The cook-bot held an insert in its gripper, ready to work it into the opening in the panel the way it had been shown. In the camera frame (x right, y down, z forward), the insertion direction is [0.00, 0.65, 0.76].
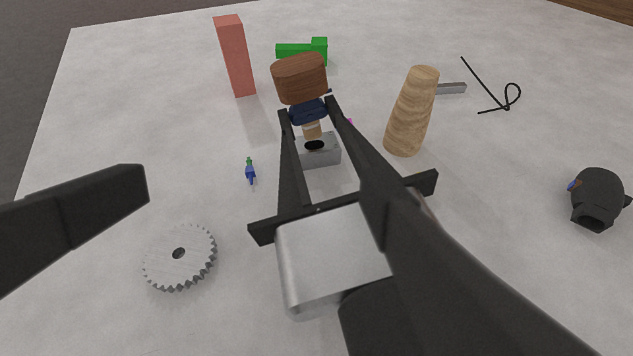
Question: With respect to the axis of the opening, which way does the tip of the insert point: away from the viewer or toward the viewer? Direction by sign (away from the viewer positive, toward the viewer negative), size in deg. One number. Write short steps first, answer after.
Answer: Tip at [313, 136]
50 mm back along its center line: [303, 94]
If it were straight, that would be at [312, 94]
The difference has a component of 0.3 px away from the viewer
At about 0.6 px/mm, that's 0.3 / 0.6 = 0.5 mm
Its top leans asin(0.5 / 50) = 1° that way, so its tip points toward the viewer
So: -1
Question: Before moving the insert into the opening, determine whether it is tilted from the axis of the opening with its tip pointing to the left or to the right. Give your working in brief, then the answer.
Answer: Tip at [313, 136]
50 mm back along its center line: [303, 94]
If it were straight, that would be at [312, 94]
The difference has a component of 8.9 px to the left
At about 1.08 px/mm, that's 8.9 / 1.08 = 8.2 mm
Its top leans asin(8.2 / 50) = 9° that way, so its tip points to the right
So: Right
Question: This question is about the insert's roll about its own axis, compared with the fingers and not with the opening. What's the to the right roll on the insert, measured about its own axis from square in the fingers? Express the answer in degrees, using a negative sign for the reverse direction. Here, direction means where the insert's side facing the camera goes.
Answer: 3
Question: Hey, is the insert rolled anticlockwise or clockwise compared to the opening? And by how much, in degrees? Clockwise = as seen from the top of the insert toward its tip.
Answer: Anticlockwise, 3°
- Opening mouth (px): [314, 144]
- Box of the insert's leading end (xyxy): [304, 131, 321, 140]
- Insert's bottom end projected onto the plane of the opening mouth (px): [313, 143]
